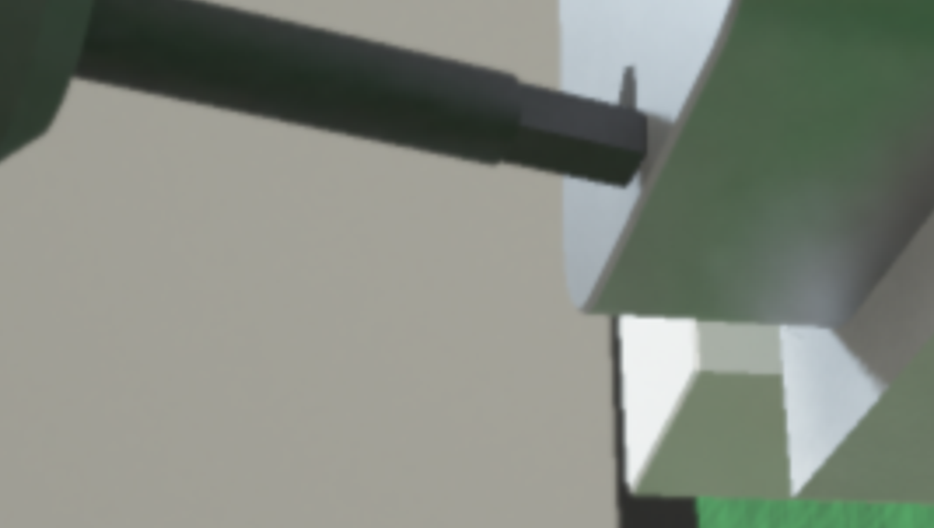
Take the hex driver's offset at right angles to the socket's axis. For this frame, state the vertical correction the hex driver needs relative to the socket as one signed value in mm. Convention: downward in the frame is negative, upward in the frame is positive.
+2.8 mm
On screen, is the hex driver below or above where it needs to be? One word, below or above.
below
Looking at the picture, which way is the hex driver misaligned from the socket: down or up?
Down
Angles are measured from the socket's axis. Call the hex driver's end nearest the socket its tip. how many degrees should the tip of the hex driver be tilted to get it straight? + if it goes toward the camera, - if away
+15°
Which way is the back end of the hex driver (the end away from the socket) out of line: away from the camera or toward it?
Toward it
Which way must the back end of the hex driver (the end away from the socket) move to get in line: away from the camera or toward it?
Away from the camera
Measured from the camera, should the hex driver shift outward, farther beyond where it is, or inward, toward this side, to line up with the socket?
Outward
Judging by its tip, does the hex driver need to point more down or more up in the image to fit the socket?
up
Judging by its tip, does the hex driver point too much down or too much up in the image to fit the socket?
down
